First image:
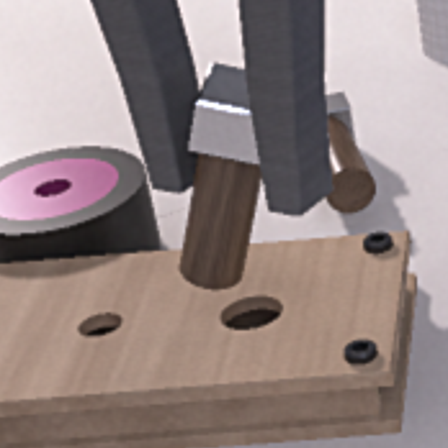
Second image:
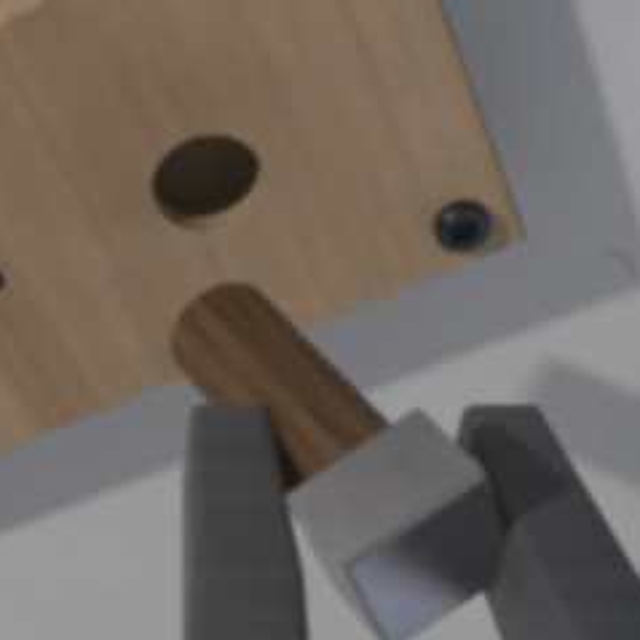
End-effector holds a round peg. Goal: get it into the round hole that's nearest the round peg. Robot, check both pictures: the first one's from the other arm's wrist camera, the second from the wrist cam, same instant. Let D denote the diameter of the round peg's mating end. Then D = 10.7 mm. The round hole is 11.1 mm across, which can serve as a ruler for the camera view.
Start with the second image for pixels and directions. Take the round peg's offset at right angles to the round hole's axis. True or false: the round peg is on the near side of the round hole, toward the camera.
False
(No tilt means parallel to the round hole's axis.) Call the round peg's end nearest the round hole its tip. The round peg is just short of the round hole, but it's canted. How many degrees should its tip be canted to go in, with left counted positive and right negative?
-20.0°
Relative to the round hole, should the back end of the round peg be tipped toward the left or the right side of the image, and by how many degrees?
Toward the left side, 20.0 degrees
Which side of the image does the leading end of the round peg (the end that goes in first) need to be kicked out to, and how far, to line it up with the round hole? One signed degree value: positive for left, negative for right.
-20.0°
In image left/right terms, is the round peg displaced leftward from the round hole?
Yes
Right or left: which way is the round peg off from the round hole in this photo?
It's off to the left.
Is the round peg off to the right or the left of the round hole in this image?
The left
